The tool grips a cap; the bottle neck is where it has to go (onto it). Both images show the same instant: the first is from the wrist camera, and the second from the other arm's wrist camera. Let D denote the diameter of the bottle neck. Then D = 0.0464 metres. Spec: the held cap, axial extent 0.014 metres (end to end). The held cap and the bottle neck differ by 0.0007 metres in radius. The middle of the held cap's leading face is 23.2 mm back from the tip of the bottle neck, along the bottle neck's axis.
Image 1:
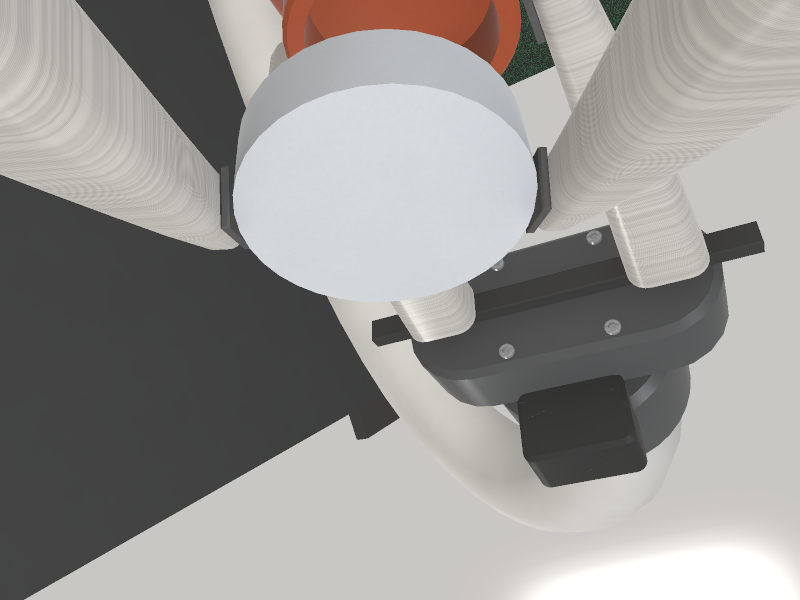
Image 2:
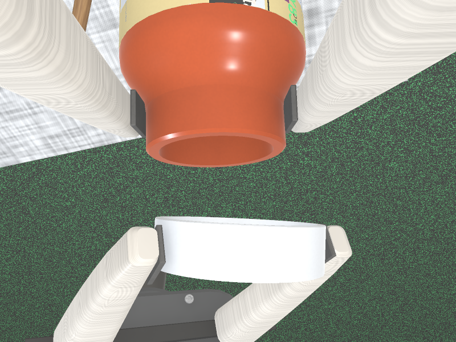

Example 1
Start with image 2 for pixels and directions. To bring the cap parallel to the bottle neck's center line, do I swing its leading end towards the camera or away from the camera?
away
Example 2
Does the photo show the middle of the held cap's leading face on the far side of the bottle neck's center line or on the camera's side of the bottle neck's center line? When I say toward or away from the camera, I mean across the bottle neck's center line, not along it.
camera's side
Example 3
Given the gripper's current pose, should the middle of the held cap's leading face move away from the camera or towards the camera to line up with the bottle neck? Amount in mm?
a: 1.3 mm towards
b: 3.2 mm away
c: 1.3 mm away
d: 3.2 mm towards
b
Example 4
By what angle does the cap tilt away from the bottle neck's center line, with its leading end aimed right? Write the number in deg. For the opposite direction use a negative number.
5
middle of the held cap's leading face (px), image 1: [382, 156]
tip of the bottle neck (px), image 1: [402, 42]
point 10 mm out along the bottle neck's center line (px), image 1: [404, 80]
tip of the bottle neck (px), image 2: [216, 152]
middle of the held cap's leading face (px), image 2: [239, 220]
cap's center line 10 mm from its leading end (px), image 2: [238, 252]
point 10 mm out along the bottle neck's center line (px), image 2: [217, 182]
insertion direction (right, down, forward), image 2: [-0.04, -0.98, 0.20]
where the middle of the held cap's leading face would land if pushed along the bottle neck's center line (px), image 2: [236, 149]
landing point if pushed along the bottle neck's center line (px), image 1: [378, 65]
